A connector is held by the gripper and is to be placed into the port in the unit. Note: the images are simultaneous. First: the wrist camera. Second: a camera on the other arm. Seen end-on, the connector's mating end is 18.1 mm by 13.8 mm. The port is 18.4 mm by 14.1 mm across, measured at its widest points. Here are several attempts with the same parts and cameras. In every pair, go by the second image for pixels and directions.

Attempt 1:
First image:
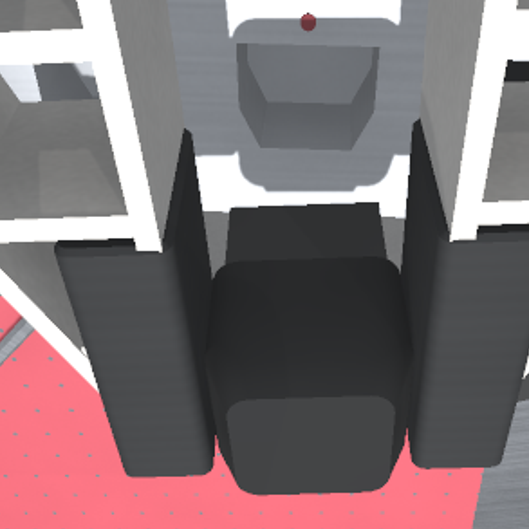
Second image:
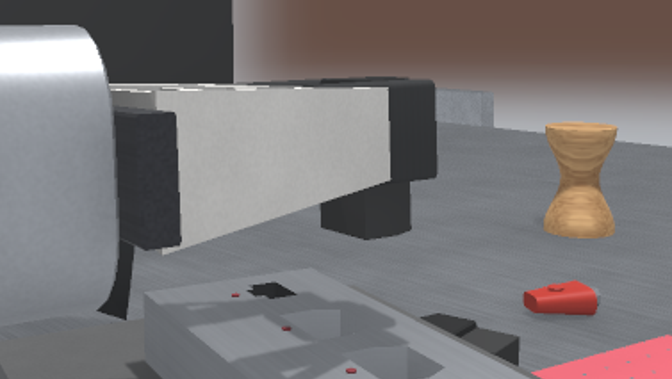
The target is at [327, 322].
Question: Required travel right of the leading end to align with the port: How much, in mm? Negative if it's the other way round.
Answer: -9.1

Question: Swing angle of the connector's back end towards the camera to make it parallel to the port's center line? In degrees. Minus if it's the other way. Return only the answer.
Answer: +2.3

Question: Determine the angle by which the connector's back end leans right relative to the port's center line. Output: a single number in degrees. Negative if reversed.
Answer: -1.7

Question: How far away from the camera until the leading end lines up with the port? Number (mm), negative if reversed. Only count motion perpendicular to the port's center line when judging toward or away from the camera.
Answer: -6.1
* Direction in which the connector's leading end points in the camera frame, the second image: [0.03, 1.00, 0.05]

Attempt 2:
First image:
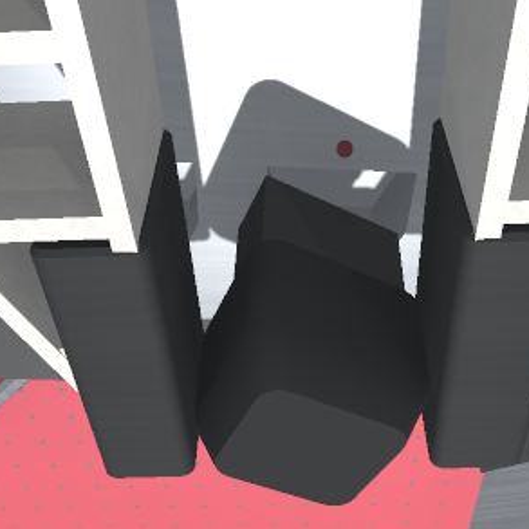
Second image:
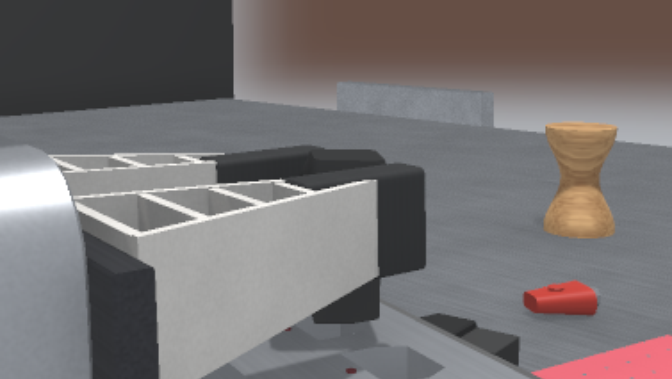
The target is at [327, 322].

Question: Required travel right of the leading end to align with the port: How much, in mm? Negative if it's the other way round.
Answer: -3.3

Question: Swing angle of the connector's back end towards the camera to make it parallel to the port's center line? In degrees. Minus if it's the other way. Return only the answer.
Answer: +0.2

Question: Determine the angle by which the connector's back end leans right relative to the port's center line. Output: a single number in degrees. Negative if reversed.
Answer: +1.4

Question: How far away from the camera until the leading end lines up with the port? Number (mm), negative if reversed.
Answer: +2.3
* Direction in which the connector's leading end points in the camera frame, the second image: [-0.02, 1.00, 0.09]

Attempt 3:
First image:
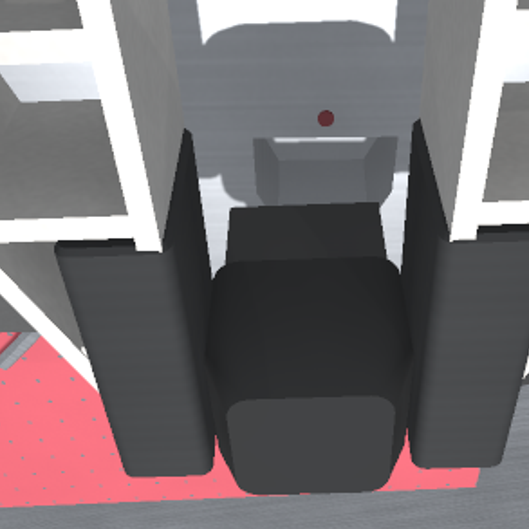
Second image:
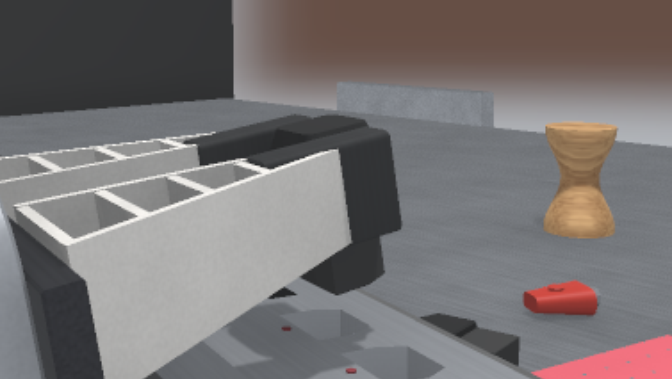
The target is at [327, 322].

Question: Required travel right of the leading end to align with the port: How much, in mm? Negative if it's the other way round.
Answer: -3.2

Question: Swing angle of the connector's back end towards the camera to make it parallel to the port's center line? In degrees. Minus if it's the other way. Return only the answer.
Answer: -3.9

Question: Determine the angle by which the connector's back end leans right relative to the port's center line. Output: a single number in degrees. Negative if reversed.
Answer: -7.8

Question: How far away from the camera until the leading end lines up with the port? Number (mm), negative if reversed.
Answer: +1.2
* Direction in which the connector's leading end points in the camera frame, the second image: [0.14, 0.98, 0.16]

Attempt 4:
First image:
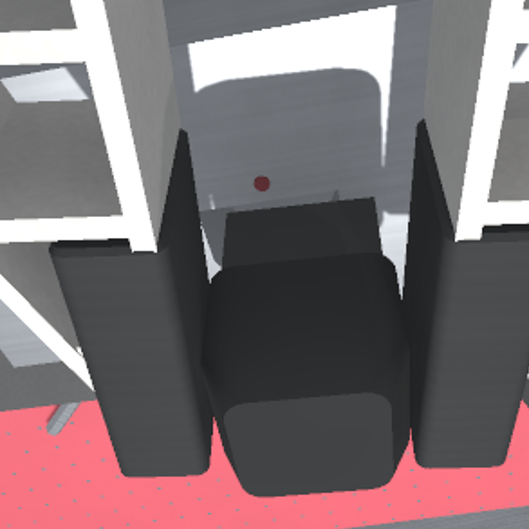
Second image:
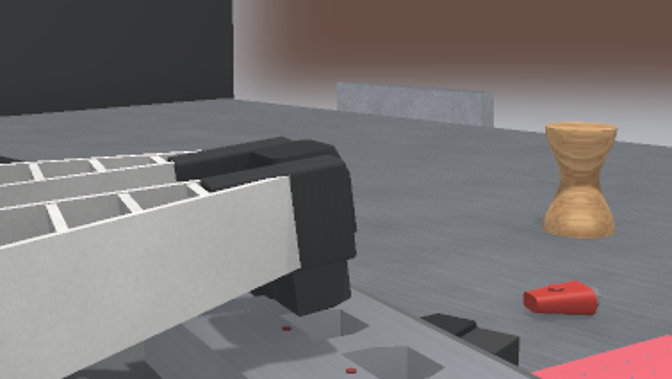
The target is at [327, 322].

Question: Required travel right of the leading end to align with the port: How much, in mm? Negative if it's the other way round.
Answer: +3.6

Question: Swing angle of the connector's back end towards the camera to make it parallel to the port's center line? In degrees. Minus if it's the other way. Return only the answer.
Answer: -2.3

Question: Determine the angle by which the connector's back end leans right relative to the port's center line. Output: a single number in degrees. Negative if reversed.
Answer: -6.7

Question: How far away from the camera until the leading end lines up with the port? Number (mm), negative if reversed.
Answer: -2.8
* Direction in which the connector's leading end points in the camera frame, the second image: [0.12, 0.98, 0.13]

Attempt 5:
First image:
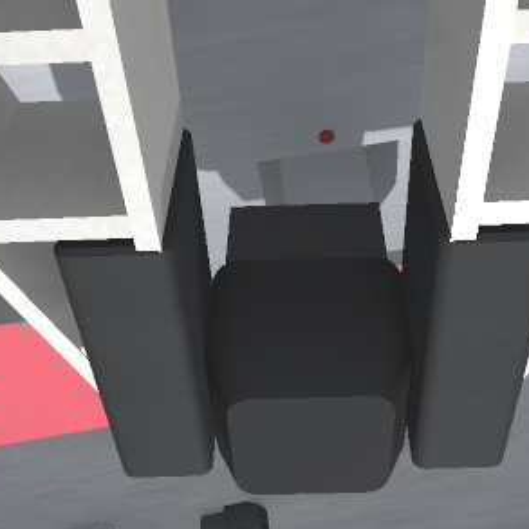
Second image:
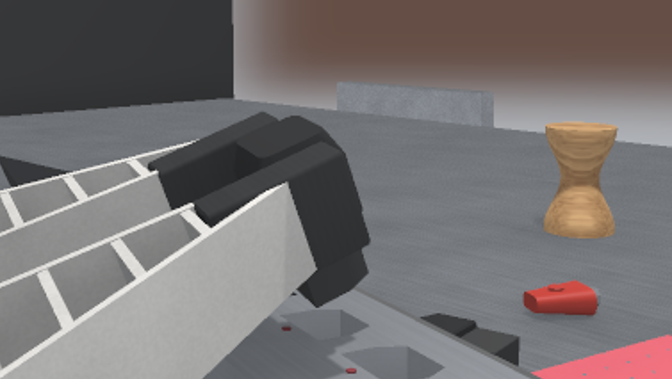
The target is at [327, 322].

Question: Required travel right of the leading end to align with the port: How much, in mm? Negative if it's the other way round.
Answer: -0.1

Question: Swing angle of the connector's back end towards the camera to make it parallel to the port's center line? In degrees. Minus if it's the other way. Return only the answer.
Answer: -14.2

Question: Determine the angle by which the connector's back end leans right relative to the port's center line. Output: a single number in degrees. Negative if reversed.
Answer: -16.4

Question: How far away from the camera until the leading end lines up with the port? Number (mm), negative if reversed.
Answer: +5.2
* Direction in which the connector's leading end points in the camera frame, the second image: [0.30, 0.90, 0.31]
